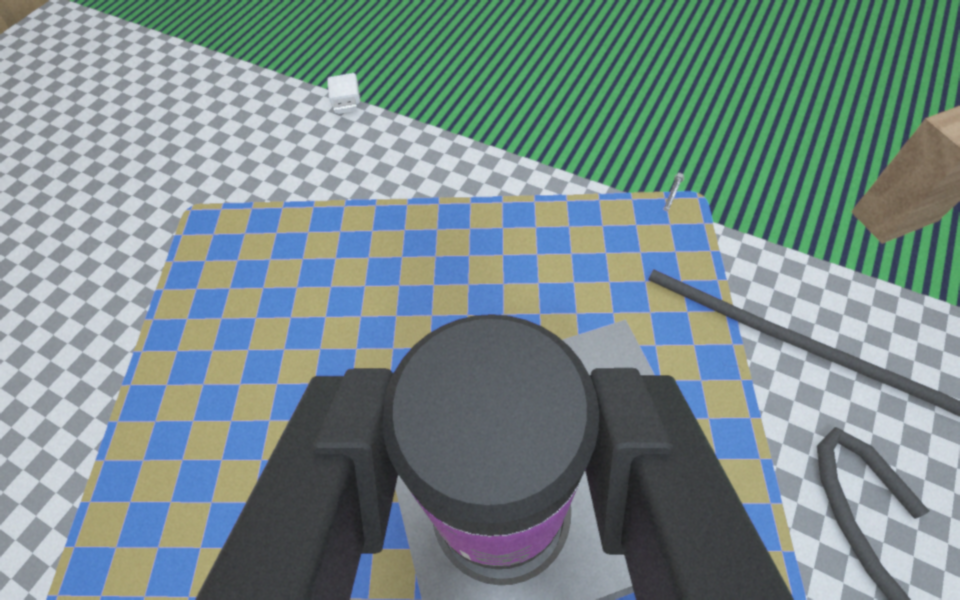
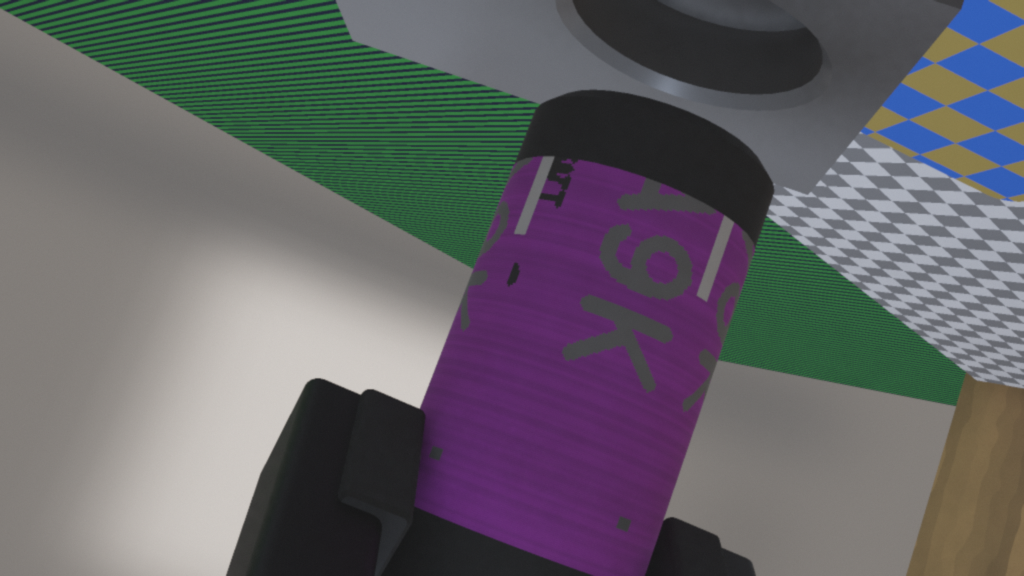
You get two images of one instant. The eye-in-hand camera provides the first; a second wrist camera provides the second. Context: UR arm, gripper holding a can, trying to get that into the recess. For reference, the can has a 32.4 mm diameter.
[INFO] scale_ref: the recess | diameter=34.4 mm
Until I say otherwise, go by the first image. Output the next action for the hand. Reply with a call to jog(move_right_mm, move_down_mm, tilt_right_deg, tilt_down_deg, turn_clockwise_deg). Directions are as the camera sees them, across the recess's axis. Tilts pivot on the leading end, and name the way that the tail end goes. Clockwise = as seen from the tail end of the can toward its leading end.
jog(0.3, -0.5, 0, 0, 0)
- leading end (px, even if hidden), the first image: [498, 498]
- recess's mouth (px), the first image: [501, 507]
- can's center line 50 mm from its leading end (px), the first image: [492, 438]
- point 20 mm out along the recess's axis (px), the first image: [499, 491]
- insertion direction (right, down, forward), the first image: [0.05, 0.51, 0.86]
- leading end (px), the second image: [656, 143]
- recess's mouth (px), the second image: [689, 42]
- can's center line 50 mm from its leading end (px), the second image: [522, 512]
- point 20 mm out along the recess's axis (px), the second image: [639, 179]
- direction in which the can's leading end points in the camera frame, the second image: [0.35, -0.92, 0.17]
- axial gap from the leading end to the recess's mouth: 14.8 mm
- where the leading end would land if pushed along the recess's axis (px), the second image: [693, 42]
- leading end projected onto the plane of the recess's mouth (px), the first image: [500, 509]
